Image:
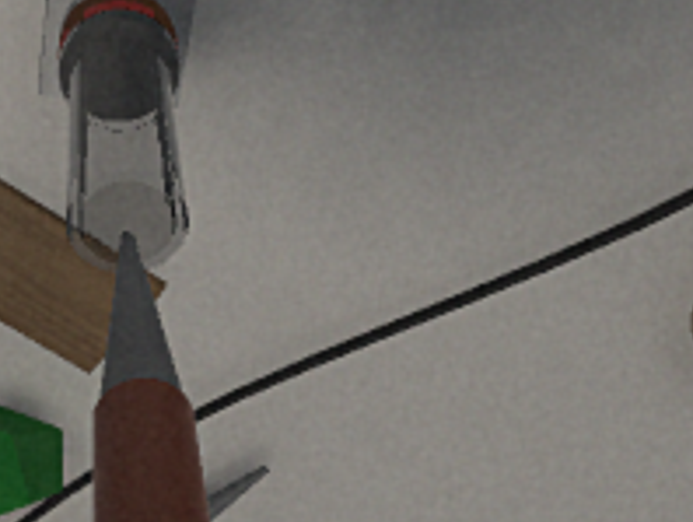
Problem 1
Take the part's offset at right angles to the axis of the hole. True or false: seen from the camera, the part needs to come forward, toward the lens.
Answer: False
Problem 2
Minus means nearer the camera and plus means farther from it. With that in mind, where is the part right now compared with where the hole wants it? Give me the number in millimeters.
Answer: -2 mm
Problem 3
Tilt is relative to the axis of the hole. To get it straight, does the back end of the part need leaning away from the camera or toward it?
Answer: Away from the camera
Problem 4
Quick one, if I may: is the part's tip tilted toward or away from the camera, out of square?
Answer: Away
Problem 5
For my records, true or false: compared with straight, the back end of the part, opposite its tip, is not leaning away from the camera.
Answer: True
